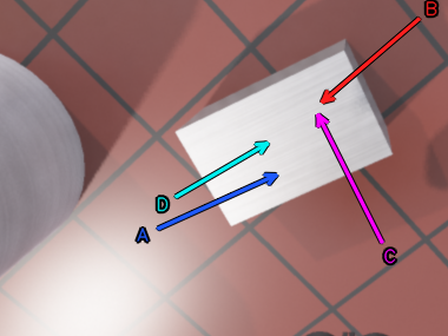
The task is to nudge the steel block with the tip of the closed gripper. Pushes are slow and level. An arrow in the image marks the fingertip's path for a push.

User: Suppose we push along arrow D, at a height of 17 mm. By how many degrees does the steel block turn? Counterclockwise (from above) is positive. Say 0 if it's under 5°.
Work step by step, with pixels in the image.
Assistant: The push goes from (176, 196) to (266, 143).
In the image, it goes mostly right.
The center of mass is at (290, 129).
The push's line passes through the center of mass.
Pushing right, through the center of mass, slides it with almost no turn.
Answer: 0
